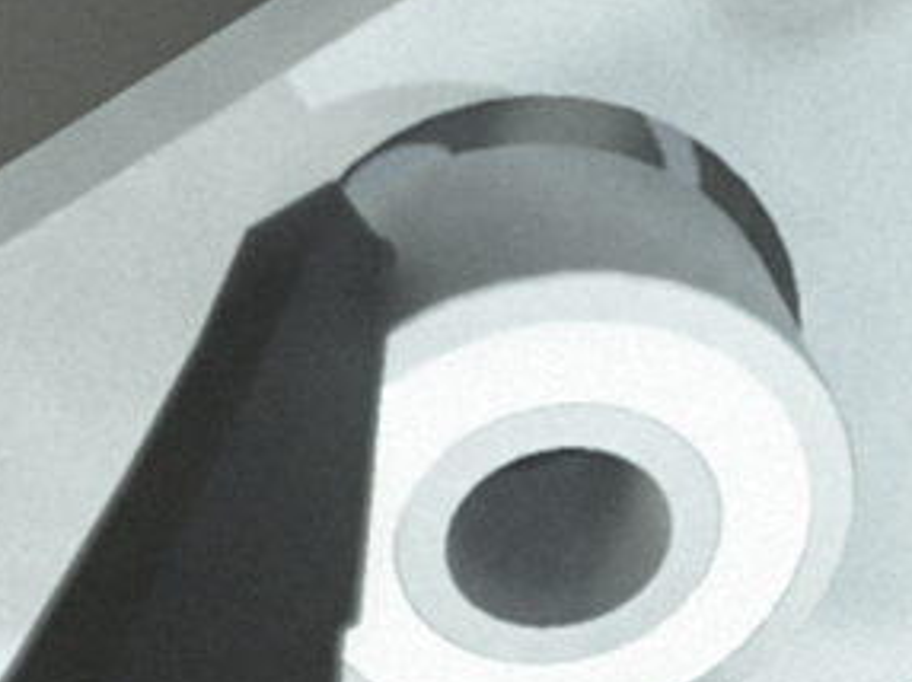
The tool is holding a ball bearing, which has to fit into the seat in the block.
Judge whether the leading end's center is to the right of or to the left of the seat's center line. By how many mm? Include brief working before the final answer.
Leading end at [519, 389], seat at [535, 351]
Gap along the axis ≈ 3.3 mm
Pushed straight in, it lands at [517, 370]
Its miss has a component of 19.6 px to the left
Scale that way ≈ 12.57 px/mm
Offset = 19.6 / 12.57 = 1.6 mm
=> 1.6 mm left
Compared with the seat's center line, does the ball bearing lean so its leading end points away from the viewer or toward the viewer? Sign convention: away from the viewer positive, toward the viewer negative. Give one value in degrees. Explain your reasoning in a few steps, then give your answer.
If it were straight, the ball bearing would be seen about 29° from end-on
It's seen about 35° from end-on
Its tail end leans 35 - 29 = 6° away from the viewer, so its leading end points toward the viewer
=> -6
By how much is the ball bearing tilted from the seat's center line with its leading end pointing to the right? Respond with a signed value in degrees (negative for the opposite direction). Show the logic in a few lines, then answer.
Leading end at [519, 389]
10 mm back along its center line: [539, 464]
If it were straight, that would be at [527, 455]
The difference has a component of 11.3 px to the right
At about 13.72 px/mm, that's 11.3 / 13.72 = 0.8 mm
Its tail end leans asin(0.8 / 10) = 5° that way, so its leading end points to the left
=> -5
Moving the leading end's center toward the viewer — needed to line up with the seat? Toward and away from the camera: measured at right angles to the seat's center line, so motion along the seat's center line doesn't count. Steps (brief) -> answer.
Leading end at [519, 389], seat at [535, 351]
Gap along the axis ≈ 3.3 mm
Pushed straight in, it lands at [517, 370]
Its miss has a component of 16.6 px away from the viewer
Scale that way ≈ 11.12 px/mm
Offset = 16.6 / 11.12 = 1.5 mm
=> yes
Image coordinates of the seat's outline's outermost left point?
[271, 382]
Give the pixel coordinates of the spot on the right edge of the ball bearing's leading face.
[782, 345]
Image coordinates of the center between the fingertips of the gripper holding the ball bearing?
[519, 478]
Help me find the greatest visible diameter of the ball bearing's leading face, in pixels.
539
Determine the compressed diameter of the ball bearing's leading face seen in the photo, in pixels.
442
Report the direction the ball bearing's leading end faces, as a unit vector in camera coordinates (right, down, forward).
[-0.13, -0.54, 0.83]
